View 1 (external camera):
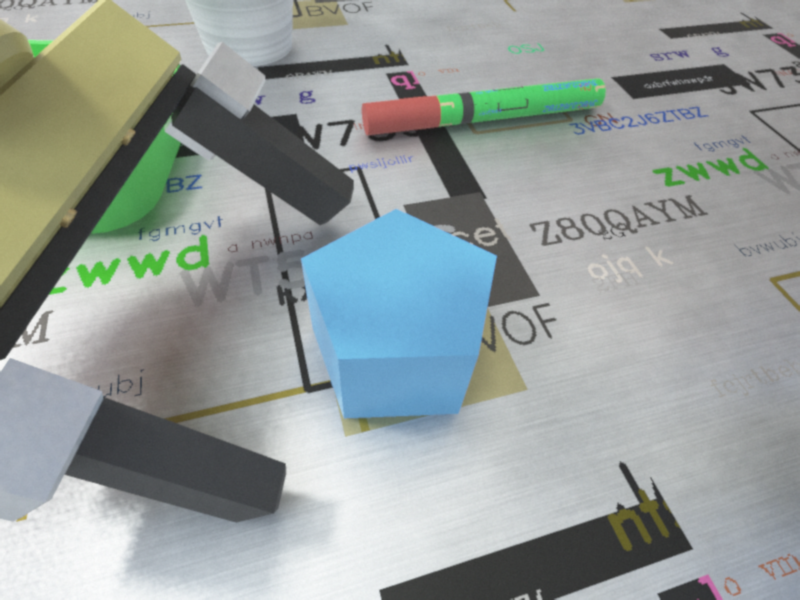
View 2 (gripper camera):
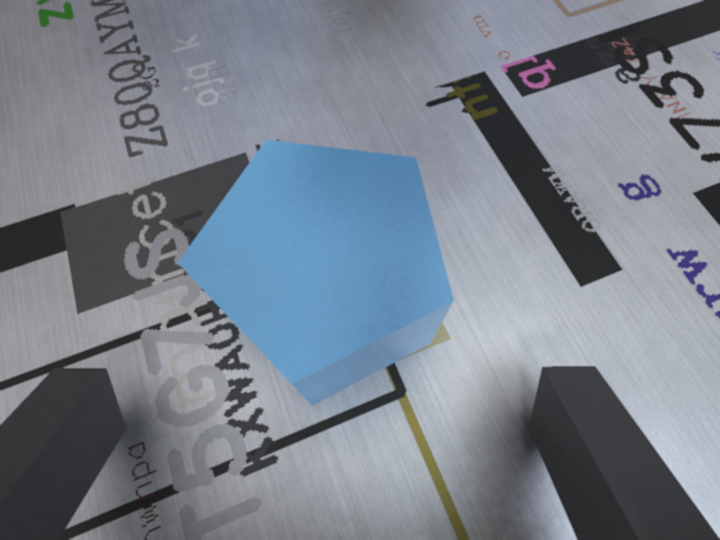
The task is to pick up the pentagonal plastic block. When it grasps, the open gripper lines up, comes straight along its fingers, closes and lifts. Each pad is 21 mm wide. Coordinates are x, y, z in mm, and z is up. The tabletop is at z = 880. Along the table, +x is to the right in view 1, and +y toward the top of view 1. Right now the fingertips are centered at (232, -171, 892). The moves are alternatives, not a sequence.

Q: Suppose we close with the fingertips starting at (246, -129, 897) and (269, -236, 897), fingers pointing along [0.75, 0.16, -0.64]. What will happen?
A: It's held firmly, and lifts cleanly.

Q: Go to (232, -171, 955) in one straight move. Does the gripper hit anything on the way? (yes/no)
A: no

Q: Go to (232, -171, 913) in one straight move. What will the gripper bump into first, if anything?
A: Nothing

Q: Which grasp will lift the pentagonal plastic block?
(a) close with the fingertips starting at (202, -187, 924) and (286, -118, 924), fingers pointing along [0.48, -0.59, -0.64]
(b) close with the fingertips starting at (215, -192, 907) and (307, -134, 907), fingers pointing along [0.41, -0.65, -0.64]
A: (b)

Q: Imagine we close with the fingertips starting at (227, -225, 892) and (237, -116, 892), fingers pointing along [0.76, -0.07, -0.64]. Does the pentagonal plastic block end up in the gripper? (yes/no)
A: no
